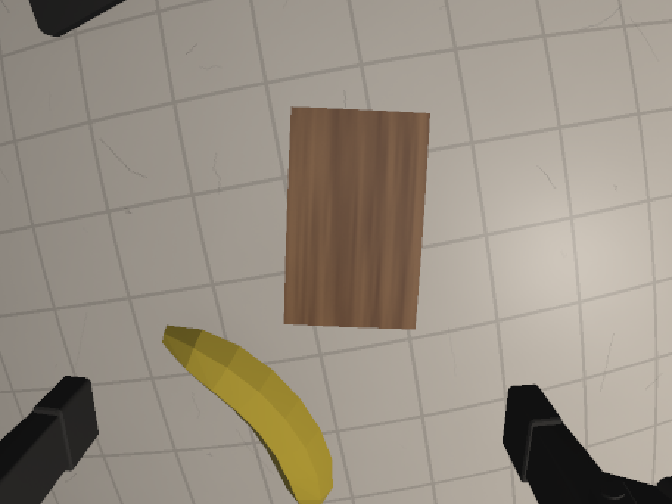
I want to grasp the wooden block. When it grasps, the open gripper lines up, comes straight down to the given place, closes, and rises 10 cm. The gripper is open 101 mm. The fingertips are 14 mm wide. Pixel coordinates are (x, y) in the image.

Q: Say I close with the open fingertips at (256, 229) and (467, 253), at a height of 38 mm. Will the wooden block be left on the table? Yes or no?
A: No
